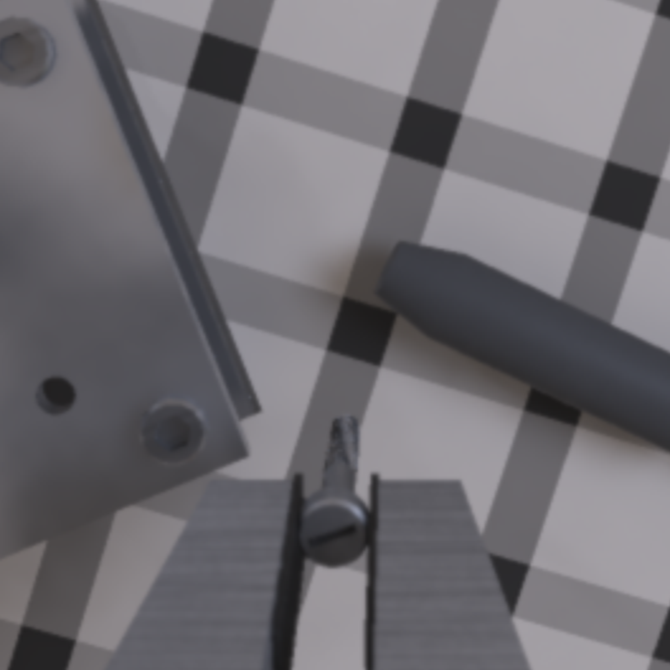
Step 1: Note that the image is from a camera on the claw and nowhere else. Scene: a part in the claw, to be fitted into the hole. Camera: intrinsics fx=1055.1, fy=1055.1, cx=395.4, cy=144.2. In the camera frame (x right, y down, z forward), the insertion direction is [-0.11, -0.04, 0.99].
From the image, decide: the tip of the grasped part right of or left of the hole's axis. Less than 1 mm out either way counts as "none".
Right
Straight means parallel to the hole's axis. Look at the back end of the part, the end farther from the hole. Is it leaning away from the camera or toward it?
Away
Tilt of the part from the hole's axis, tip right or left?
Right
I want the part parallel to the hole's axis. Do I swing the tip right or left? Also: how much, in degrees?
Left, 5°
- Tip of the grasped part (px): (345, 428)
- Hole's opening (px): (55, 395)
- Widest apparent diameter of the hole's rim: 40 px
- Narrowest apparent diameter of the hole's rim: 38 px
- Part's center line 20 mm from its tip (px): (333, 525)
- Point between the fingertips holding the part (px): (337, 515)
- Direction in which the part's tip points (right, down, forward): [0.00, -0.12, 0.99]
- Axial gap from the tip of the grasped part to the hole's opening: 0.3 mm
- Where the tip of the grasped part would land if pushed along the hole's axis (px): (345, 427)
